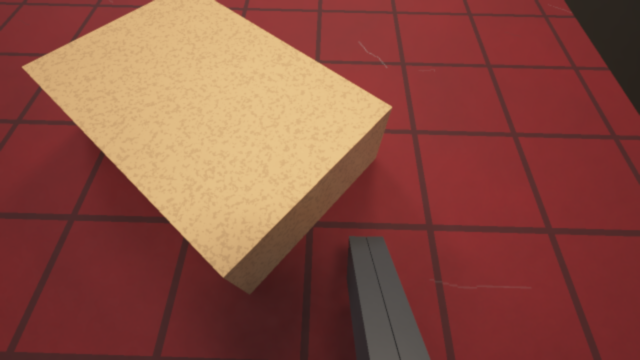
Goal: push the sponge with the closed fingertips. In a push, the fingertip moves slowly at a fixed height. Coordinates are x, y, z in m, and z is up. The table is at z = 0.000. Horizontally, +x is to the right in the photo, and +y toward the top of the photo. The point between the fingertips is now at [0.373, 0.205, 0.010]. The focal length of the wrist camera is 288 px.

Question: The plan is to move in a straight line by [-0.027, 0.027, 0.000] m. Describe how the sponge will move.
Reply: It slides along with almost no turn.

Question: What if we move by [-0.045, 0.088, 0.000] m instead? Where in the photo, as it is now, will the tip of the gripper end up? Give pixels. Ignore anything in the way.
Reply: [246, 57]

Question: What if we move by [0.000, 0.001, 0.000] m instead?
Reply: [364, 255]

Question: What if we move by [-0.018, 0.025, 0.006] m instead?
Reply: [305, 174]
